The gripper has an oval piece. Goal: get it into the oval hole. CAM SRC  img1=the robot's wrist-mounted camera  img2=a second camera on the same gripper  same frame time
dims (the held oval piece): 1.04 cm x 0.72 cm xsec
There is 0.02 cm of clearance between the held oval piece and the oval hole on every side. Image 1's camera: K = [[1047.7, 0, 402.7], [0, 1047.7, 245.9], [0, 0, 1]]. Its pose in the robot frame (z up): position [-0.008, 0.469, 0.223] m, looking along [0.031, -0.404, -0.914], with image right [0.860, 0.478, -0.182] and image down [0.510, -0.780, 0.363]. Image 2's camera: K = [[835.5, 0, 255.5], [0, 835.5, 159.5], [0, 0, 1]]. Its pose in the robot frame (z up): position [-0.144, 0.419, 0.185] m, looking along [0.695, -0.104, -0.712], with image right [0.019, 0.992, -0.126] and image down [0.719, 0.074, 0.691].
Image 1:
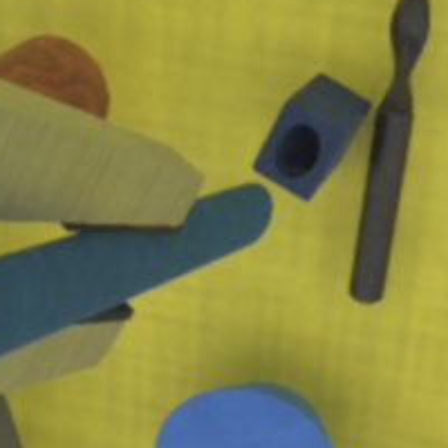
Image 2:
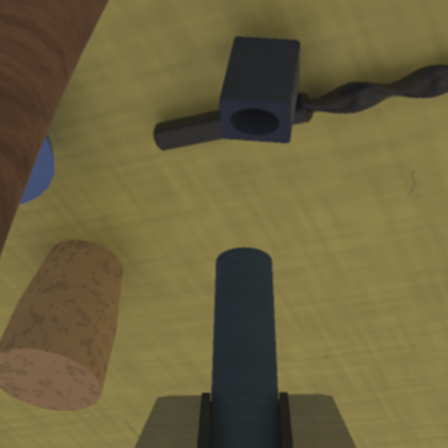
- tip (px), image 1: (245, 215)
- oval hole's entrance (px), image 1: (297, 151)
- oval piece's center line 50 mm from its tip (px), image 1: (49, 288)
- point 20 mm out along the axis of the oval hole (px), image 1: (262, 187)
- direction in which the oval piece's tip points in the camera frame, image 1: [0.24, -0.17, 0.96]
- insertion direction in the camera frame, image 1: [0.18, -0.36, 0.91]
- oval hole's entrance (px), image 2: (255, 122)
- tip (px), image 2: (244, 261)
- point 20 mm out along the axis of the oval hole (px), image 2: (242, 189)
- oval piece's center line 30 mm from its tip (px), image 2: (244, 394)
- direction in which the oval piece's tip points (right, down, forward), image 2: [-0.02, -0.58, 0.81]
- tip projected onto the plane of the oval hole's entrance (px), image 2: (267, 129)
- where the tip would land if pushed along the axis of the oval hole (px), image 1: (312, 144)

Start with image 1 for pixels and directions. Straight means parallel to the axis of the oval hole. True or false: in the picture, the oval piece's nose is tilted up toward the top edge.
False

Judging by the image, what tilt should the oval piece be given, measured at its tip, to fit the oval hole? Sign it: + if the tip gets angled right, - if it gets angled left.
-3°

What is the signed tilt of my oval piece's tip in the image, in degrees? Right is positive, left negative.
3°

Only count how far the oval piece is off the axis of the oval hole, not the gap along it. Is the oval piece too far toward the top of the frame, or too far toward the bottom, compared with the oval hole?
Too far toward the top

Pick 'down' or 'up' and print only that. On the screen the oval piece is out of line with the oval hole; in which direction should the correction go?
down

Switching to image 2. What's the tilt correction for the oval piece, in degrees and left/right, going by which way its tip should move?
7° right

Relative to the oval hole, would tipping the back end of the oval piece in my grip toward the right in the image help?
No

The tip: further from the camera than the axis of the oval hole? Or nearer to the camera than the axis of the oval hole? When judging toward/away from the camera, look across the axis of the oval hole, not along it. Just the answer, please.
further

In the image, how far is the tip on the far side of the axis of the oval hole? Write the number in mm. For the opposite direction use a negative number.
1.4
